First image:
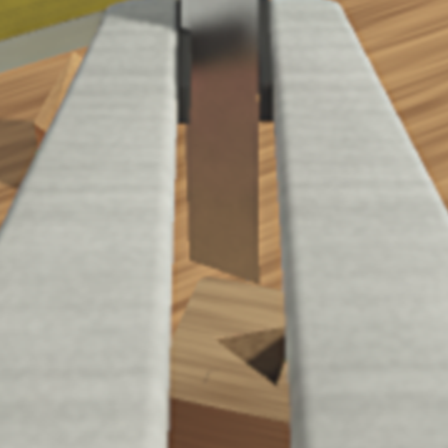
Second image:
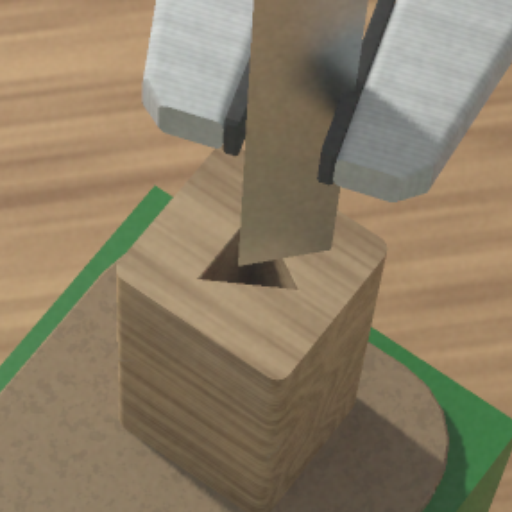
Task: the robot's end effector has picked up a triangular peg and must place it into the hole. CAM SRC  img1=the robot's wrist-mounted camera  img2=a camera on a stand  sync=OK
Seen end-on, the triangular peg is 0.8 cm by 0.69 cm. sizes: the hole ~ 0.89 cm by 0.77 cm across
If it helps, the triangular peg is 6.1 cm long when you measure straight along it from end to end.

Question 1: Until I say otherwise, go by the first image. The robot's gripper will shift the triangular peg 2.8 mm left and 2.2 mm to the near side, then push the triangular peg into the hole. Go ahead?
Not yet. That move goes the wrong way. Tilt the triangular peg's rear end 3° to the near side, pivoting on its lower end. Roll it 17° clockwise, as seen from its rear end. Shift the triangular peg 2.8 mm right and 2.2 mm to the near side. Then slide it straight in.
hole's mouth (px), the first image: (263, 348)
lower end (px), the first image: (235, 259)
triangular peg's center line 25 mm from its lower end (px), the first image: (232, 44)
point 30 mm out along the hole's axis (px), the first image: (263, 110)
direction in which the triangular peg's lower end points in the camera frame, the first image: [0.00, 0.91, 0.42]
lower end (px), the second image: (279, 233)
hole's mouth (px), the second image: (251, 258)
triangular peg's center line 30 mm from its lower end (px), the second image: (296, 51)
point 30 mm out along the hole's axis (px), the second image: (269, 71)
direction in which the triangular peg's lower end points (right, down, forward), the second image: [0.03, 0.31, 0.95]
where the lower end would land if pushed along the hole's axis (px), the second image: (272, 288)
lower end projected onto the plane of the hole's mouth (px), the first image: (236, 333)

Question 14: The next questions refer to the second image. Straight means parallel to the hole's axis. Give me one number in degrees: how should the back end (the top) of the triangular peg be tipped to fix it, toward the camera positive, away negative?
-3°

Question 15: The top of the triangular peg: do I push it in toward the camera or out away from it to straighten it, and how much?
Out away from the camera, 3 degrees
